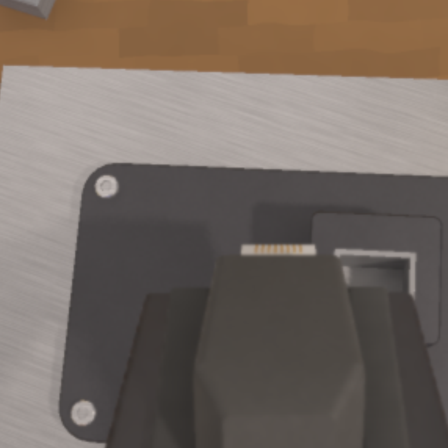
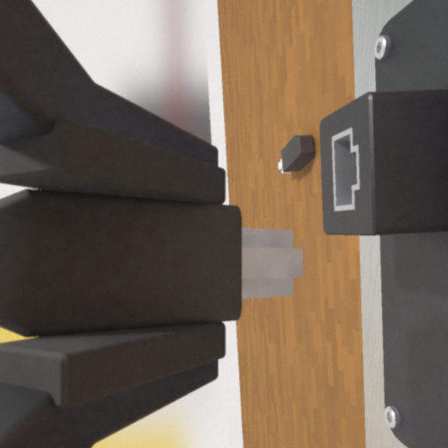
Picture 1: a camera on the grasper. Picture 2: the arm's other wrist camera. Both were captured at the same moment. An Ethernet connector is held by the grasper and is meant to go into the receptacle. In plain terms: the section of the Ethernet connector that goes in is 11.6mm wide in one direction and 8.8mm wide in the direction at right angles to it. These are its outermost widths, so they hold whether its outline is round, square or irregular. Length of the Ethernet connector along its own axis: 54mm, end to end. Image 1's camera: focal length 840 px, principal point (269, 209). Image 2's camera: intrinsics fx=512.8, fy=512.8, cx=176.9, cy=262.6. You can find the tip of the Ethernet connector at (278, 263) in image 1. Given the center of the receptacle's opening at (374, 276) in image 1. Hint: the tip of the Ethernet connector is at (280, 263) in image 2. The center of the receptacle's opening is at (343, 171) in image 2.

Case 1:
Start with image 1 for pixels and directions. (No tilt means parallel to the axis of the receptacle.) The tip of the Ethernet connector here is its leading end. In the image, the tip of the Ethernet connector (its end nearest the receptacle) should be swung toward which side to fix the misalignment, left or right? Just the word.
right
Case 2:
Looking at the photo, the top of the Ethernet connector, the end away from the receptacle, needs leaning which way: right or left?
left
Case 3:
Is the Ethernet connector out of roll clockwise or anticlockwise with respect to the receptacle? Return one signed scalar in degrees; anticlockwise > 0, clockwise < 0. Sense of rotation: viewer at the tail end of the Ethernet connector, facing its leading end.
3
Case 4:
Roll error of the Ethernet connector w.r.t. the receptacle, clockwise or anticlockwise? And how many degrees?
3 deg anticlockwise
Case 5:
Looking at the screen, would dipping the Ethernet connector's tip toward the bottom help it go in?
Yes
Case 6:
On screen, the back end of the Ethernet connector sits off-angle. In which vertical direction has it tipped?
Down
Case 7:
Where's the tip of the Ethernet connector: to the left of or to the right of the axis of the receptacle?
left
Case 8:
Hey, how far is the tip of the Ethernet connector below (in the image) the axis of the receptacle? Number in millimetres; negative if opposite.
-0.6
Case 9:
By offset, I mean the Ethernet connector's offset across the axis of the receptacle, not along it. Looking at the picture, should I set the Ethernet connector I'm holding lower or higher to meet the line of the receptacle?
lower
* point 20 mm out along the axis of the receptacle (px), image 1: (380, 259)
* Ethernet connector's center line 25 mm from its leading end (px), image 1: (278, 330)
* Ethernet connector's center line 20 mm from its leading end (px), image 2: (190, 263)
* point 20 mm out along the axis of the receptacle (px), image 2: (234, 176)
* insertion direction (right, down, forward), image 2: [0.99, -0.06, 0.08]
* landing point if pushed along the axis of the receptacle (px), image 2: (346, 259)
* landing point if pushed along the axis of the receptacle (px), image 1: (282, 273)
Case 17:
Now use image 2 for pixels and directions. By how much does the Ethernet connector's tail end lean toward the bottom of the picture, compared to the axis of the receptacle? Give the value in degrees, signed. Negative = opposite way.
-5
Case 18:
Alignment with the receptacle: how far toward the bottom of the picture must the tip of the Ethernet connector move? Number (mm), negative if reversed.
-16.0
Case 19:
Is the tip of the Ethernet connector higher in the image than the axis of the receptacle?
no
